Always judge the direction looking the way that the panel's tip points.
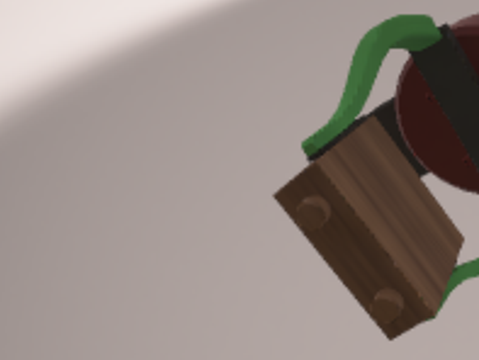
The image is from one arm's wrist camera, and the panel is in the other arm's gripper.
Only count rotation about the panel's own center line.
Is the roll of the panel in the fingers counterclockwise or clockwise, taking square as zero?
clockwise
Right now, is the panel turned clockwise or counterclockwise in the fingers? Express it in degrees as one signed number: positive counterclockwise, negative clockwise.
-6
